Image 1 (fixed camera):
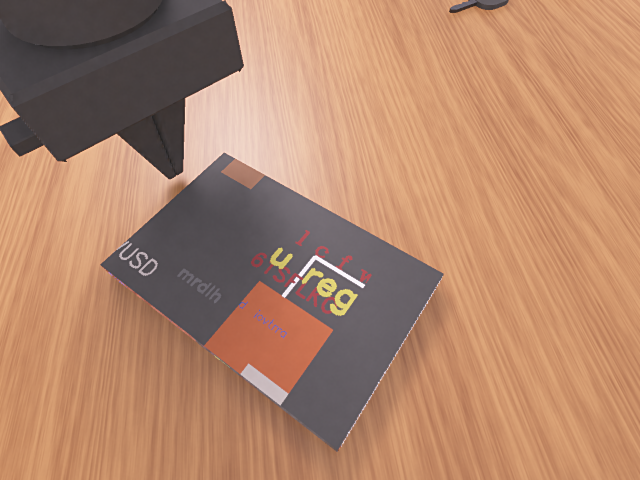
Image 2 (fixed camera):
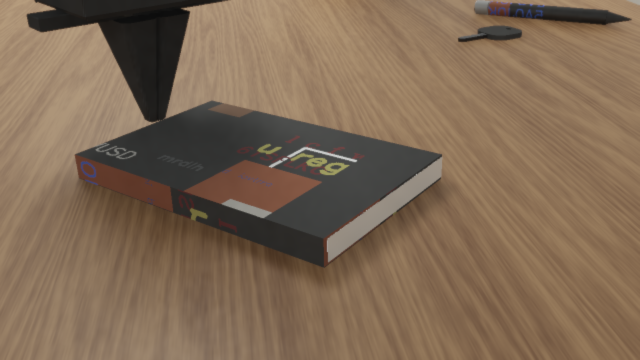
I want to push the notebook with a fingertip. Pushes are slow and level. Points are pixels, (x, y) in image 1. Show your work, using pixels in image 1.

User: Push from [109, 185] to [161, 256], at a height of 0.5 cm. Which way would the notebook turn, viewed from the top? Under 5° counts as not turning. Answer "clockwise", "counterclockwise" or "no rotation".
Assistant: Center of mass: [270, 274]
Looking along the push, its line passes 3.2 cm right of the center of mass.
Pushing on the right turns it counterclockwise.
Answer: counterclockwise
